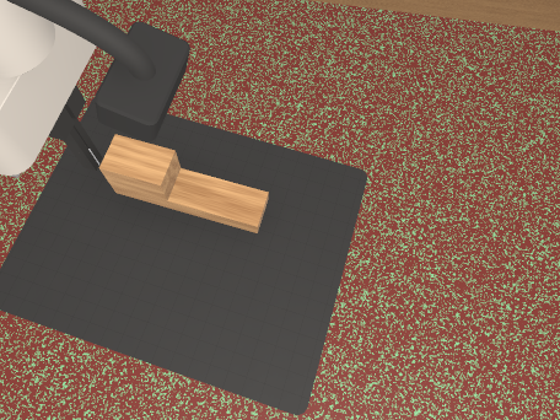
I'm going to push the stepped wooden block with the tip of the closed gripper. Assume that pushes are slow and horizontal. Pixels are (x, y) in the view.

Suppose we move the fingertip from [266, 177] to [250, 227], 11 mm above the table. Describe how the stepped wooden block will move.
It slides, and turns clockwise by about 25° (seen from above).
